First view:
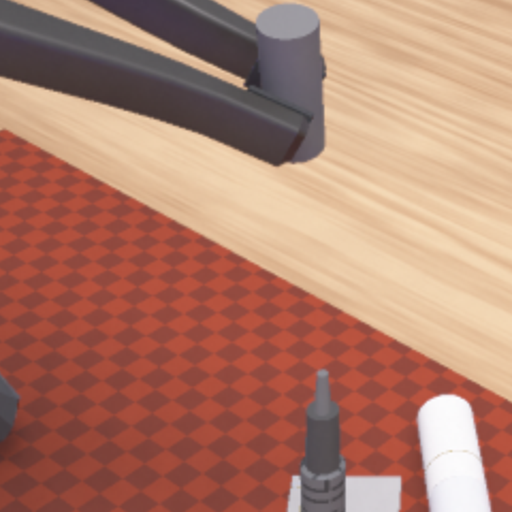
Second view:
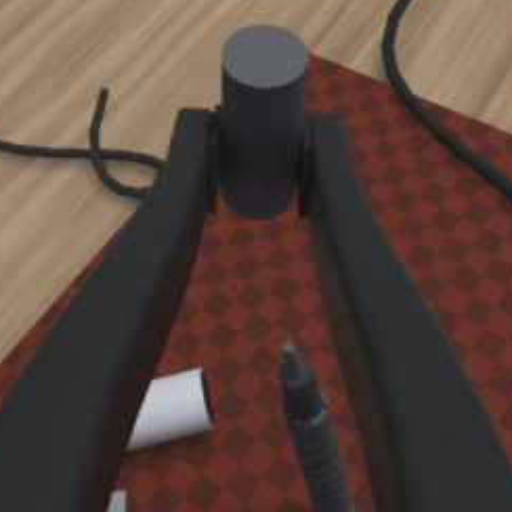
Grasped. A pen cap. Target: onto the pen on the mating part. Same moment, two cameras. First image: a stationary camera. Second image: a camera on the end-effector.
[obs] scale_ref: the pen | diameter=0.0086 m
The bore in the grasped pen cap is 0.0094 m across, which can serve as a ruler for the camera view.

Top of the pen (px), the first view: (322, 373)
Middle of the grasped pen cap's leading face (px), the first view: (295, 145)
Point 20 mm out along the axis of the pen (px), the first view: (322, 303)
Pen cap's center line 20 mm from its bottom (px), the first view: (290, 70)
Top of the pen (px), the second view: (288, 346)
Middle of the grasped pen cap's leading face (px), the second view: (258, 189)
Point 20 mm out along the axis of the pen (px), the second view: (275, 298)
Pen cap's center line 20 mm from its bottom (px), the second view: (262, 110)
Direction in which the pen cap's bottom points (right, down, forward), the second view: [-0.04, 0.73, 0.68]
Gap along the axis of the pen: 62.9 mm
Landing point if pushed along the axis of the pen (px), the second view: (305, 367)
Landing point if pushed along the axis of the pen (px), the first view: (299, 381)

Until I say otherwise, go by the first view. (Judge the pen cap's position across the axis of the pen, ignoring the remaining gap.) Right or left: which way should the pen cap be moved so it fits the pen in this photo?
right

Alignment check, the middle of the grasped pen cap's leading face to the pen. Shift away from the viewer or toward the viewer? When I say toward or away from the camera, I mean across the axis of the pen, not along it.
Away

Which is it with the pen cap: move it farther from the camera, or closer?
Move it farther from the camera, 2.6 mm.

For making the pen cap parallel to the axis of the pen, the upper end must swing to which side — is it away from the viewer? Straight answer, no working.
Yes

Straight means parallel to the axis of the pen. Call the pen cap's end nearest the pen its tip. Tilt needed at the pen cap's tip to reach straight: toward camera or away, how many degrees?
Toward, 10°

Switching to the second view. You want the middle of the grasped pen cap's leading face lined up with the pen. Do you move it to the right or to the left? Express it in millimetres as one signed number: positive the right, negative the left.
-2.3

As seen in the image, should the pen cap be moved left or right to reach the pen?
Left
